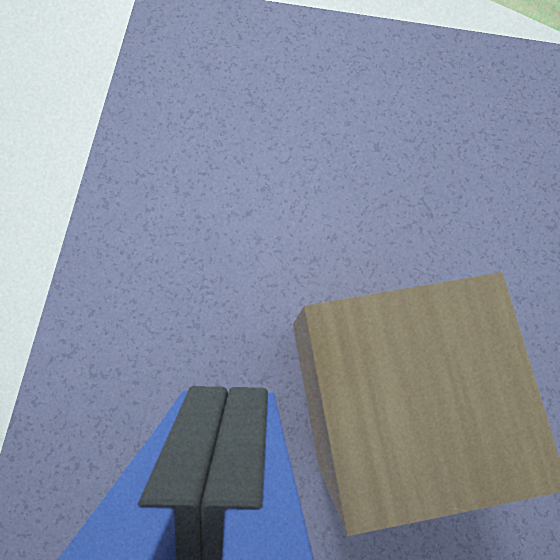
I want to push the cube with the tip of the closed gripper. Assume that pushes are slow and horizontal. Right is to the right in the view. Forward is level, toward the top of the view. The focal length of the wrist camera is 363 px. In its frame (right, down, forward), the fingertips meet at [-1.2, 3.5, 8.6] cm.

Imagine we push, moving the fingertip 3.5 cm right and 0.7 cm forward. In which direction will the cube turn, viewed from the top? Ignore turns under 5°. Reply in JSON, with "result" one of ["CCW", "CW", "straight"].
{"result": "straight"}
